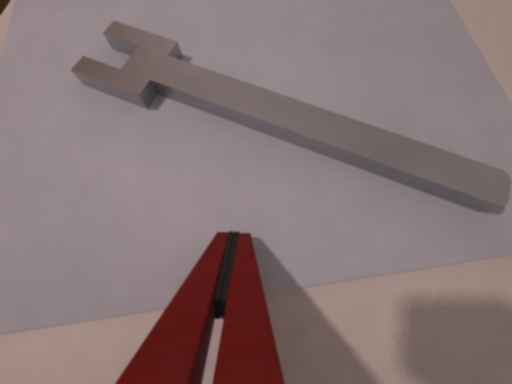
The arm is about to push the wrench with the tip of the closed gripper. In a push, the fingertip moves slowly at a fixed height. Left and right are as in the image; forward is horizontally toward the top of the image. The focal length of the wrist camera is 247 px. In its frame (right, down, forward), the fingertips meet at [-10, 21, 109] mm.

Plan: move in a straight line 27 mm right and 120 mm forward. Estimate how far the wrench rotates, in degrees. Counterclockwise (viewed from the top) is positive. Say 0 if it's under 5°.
32

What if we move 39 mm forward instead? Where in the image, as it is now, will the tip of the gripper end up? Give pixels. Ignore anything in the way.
[236, 159]

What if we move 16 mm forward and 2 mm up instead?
[234, 203]

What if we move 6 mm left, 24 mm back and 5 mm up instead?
[217, 299]
